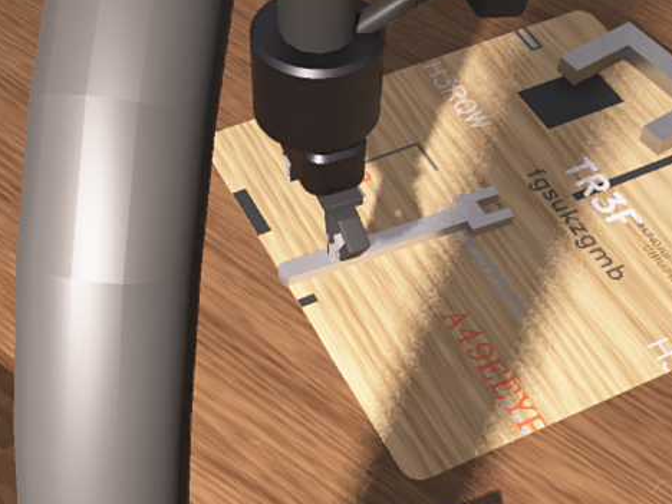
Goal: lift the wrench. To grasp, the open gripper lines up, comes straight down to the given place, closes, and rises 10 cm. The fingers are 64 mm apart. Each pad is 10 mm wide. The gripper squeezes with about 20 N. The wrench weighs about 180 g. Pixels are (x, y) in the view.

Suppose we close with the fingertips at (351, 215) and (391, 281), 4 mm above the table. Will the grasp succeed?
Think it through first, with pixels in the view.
Way in: clear.
The fingers overlap it by 4 mm from their tips.
Width at the pads: 13 mm
Once gripped, the pads press on it head-on.
Weight: about 180 g
Center of mass: (404, 236), 26 mm horizontally from the middle of where it's gripped
The pads can hold that.
Answer: Yes
